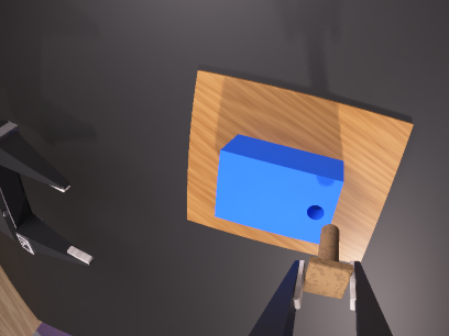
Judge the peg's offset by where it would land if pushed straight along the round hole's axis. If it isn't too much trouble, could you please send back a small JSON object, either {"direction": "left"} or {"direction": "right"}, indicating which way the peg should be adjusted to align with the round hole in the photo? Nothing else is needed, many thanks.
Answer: {"direction": "left"}

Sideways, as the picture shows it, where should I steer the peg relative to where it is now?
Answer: Further left

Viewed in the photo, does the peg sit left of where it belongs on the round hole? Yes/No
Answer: No
